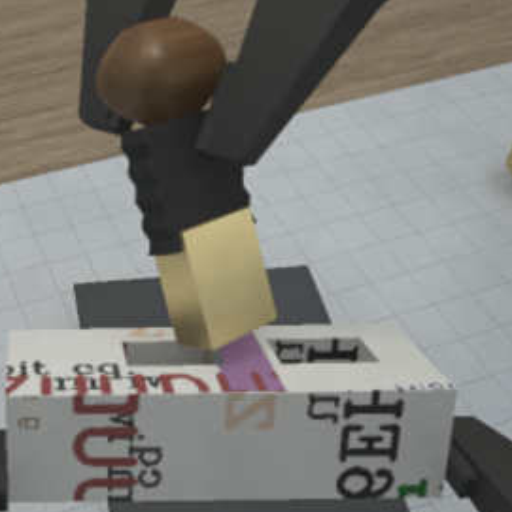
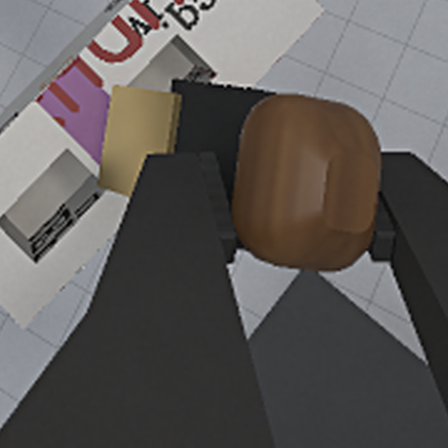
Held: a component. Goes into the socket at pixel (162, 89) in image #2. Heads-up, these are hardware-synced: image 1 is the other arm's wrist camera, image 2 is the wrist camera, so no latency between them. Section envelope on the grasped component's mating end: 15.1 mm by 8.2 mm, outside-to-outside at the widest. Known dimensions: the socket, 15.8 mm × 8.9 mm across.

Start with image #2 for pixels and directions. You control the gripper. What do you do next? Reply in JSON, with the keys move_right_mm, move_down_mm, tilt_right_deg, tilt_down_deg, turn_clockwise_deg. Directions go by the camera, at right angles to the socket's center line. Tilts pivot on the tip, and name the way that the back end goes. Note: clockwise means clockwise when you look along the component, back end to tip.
{"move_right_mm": 6.1, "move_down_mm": -7.0, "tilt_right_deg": -18, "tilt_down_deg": 1, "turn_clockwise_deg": 34}
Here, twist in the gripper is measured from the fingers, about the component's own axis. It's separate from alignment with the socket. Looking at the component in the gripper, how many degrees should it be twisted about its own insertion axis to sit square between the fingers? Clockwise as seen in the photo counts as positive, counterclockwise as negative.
-11.5°
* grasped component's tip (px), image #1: [227, 333]
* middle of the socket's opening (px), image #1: [171, 353]
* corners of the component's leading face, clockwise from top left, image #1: [180, 346], [240, 317], [275, 319], [213, 349]
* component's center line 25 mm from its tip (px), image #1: [190, 187]
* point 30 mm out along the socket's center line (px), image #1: [177, 179]
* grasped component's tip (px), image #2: [127, 138]
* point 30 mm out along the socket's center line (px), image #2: [206, 112]
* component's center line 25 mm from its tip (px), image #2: [215, 159]
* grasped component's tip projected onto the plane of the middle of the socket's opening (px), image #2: [124, 135]
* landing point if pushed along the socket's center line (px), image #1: [226, 350]
